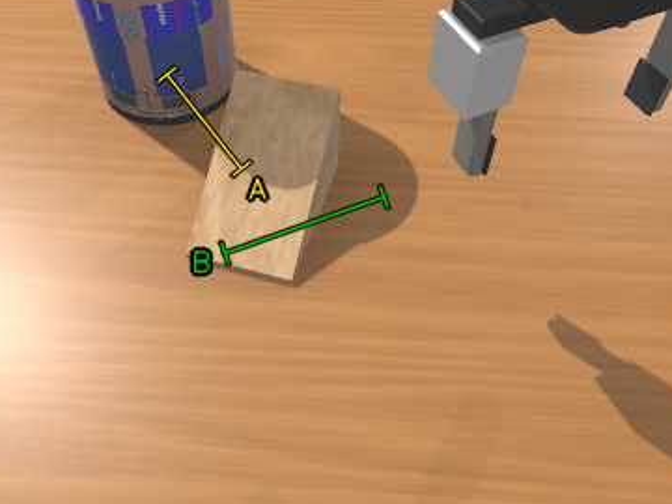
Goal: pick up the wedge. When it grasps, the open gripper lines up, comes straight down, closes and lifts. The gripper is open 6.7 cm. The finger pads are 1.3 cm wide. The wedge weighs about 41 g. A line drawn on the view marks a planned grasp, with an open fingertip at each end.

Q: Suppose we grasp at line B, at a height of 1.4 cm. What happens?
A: It slips out of the fingers as they lift.
